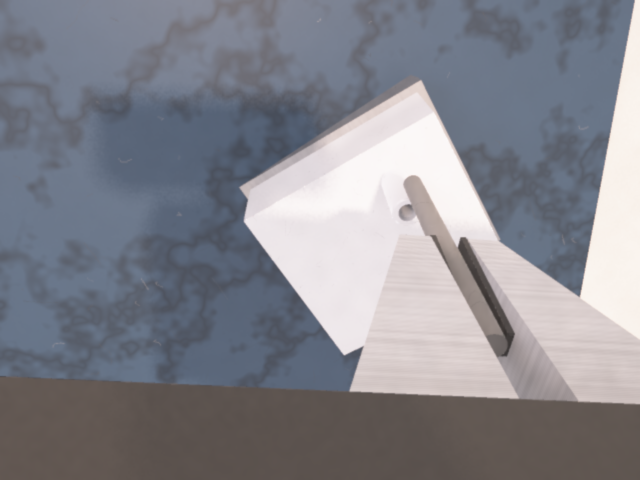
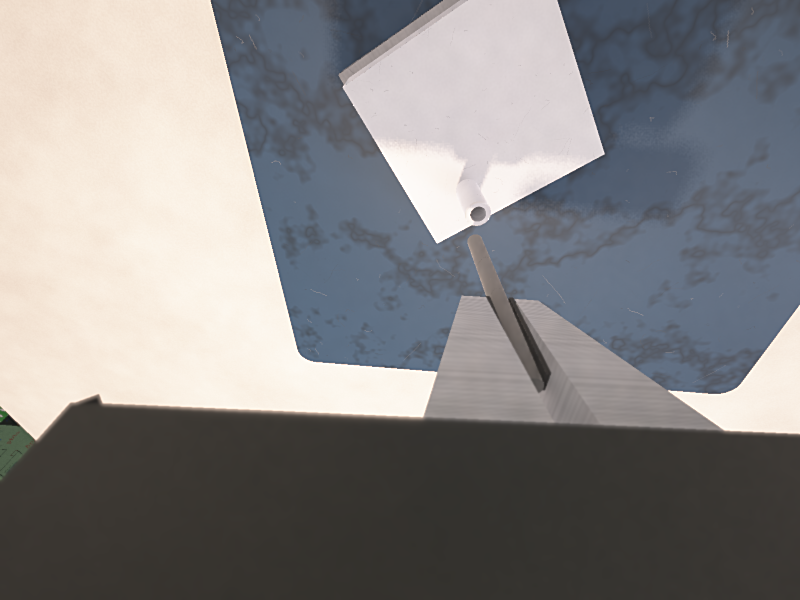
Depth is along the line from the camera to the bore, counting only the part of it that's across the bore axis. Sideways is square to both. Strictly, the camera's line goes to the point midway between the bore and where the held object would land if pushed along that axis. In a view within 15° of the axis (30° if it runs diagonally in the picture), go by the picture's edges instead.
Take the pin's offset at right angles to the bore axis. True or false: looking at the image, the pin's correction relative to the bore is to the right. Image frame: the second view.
True
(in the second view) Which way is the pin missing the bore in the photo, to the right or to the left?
It's missing it to the left.
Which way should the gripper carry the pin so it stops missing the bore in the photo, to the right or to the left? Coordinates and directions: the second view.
It should carry it to the right.
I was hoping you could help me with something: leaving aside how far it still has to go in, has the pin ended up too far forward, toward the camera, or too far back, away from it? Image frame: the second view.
back
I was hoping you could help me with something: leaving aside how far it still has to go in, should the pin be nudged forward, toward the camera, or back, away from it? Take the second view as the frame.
forward
